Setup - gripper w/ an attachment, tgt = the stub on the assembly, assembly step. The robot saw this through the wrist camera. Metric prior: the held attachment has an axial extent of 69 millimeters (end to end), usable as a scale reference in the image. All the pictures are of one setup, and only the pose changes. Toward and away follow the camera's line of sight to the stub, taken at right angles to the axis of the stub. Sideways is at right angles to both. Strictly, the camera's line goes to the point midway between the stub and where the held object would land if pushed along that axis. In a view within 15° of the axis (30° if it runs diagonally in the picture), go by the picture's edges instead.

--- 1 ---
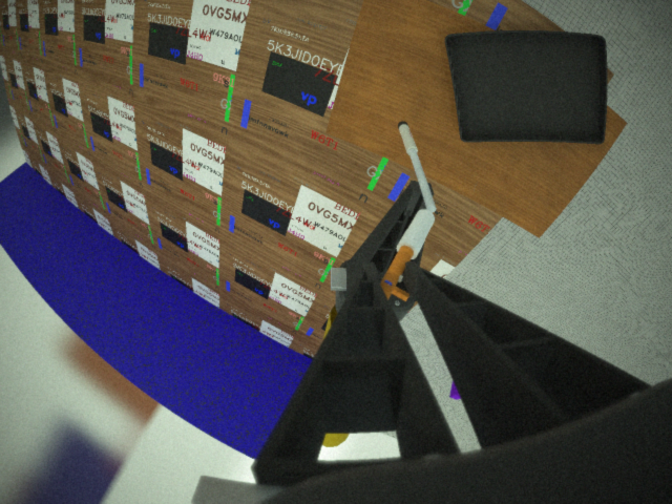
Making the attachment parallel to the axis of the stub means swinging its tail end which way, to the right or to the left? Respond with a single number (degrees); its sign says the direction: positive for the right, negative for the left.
28
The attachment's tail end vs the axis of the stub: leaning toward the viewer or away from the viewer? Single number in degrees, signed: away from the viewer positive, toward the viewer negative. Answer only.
-16
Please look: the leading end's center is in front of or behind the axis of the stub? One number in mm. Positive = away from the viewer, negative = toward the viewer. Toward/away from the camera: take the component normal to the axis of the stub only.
0.0
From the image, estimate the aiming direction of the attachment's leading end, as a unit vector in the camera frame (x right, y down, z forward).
[0.51, -0.66, 0.55]
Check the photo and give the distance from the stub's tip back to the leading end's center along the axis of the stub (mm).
4.3 mm

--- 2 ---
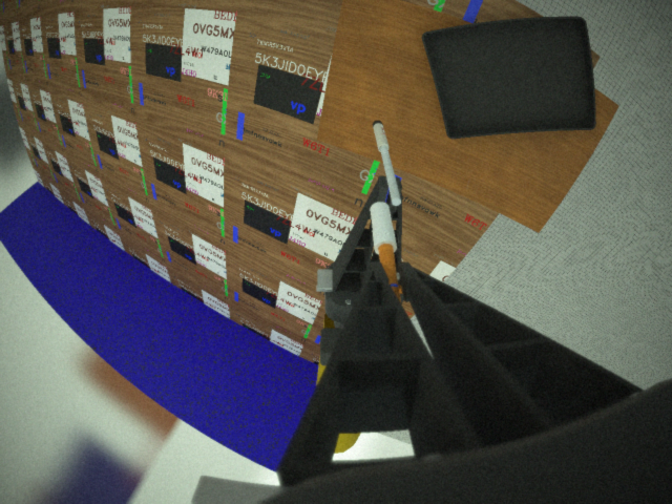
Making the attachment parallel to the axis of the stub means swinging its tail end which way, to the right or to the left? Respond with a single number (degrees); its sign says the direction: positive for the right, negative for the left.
0
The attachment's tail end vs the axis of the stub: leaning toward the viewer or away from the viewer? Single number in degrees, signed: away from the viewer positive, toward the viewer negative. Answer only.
0
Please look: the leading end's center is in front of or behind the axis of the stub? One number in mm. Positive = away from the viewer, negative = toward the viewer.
0.3
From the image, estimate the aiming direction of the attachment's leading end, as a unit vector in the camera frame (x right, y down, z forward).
[-0.01, -0.77, 0.64]
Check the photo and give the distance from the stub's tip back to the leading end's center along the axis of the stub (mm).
2.6 mm

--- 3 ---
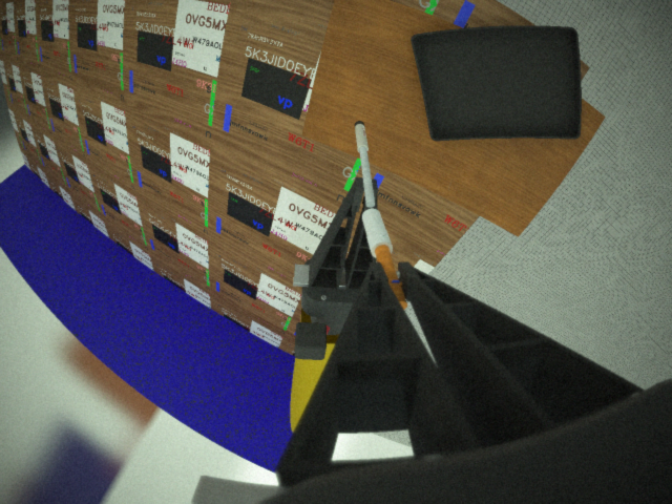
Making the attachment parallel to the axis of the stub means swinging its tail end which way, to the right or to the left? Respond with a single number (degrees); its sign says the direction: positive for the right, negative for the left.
-7
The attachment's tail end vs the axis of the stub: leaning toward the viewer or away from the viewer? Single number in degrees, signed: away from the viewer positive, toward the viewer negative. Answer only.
-8
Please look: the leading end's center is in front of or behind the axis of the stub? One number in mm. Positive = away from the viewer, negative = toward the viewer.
3.0
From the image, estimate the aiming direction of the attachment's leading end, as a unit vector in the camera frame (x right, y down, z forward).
[-0.10, -0.68, 0.73]
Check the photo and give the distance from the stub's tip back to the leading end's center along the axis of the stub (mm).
7.2 mm

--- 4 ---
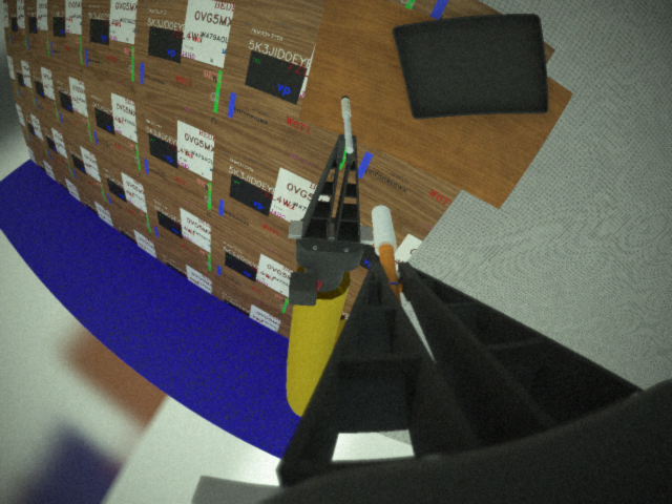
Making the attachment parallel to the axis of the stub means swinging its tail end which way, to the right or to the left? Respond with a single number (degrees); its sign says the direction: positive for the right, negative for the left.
0
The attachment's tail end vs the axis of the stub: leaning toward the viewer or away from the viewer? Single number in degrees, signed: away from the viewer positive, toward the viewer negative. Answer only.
-5
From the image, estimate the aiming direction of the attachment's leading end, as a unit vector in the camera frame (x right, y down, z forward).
[0.01, -0.72, 0.69]
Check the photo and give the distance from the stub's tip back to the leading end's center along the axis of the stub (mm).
69.9 mm

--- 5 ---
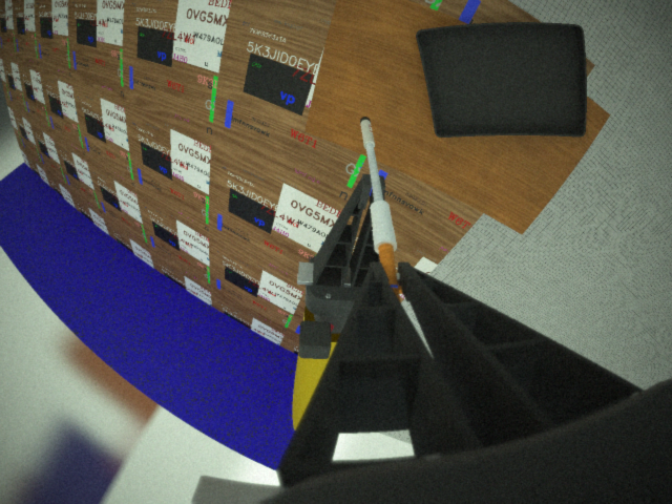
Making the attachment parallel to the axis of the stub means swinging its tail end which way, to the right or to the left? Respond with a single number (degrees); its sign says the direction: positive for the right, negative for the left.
0
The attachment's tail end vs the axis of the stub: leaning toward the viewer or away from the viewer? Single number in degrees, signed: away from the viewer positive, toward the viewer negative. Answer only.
0
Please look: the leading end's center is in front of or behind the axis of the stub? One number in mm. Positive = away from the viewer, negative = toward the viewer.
0.0
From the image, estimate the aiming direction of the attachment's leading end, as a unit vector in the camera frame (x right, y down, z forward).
[-0.01, -0.79, 0.61]
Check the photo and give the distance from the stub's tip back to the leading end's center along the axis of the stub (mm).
4.8 mm
